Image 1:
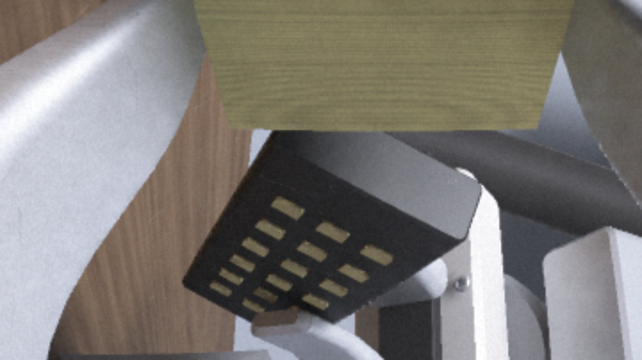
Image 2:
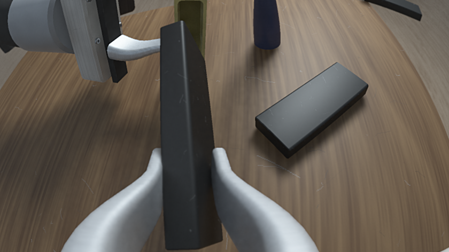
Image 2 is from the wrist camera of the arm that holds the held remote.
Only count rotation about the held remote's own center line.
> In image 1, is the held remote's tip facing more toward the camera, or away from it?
Toward

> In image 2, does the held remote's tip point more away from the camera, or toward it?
Away

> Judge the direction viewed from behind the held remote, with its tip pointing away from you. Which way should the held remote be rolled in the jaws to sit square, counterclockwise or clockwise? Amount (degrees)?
Clockwise, 20°

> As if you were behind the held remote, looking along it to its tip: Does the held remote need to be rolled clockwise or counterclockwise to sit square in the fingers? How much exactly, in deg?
Clockwise, 20°

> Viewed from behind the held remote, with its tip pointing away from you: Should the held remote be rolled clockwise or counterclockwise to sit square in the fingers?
Clockwise

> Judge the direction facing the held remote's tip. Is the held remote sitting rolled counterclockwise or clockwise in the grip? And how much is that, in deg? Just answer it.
Clockwise, 20°
